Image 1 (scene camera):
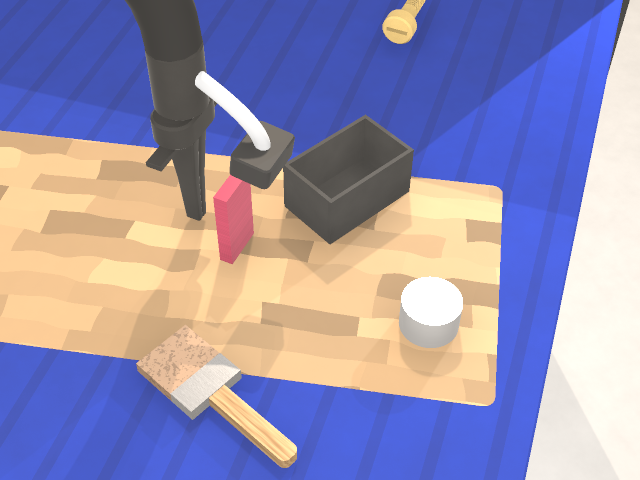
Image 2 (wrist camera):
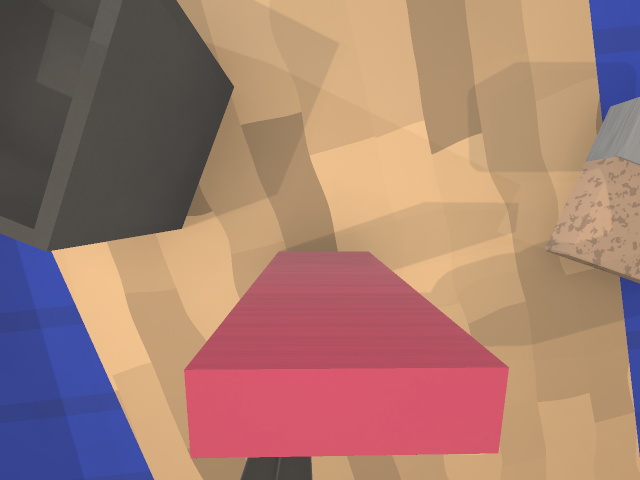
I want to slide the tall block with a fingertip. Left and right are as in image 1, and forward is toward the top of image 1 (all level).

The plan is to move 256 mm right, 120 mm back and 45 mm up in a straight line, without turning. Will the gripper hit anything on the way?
Yes
